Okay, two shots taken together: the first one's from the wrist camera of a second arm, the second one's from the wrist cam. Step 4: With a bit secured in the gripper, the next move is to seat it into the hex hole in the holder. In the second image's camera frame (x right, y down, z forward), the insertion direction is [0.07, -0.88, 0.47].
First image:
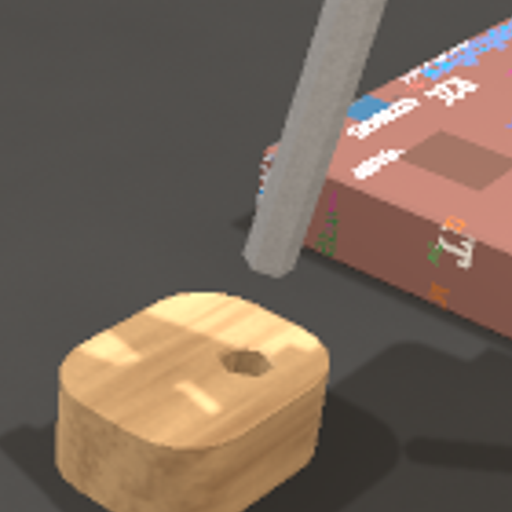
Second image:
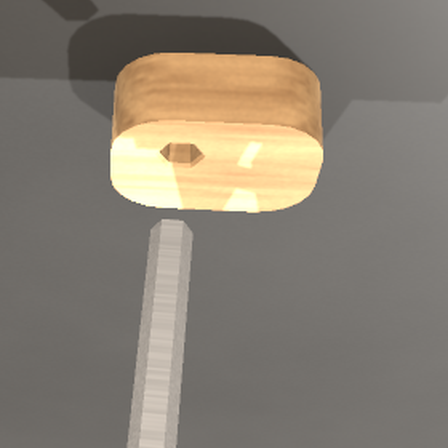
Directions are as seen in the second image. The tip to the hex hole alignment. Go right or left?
Right
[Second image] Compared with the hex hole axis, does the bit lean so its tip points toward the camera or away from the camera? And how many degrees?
Away, 10 deg
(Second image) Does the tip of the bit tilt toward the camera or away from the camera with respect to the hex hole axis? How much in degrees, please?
Away, 10 deg
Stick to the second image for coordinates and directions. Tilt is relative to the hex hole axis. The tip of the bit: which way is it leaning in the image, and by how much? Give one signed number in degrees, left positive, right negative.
-3°
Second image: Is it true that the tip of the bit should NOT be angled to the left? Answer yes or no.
no
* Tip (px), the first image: (267, 264)
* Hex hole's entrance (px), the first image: (247, 359)
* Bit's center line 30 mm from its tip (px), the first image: (352, 9)
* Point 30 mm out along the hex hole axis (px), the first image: (279, 104)
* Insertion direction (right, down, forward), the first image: [-0.05, 0.84, 0.54]
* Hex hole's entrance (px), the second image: (180, 155)
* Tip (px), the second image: (172, 229)
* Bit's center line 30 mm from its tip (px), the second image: (152, 434)
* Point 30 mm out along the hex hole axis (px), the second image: (174, 361)
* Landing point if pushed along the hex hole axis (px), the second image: (174, 153)
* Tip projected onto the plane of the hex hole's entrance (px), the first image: (254, 358)
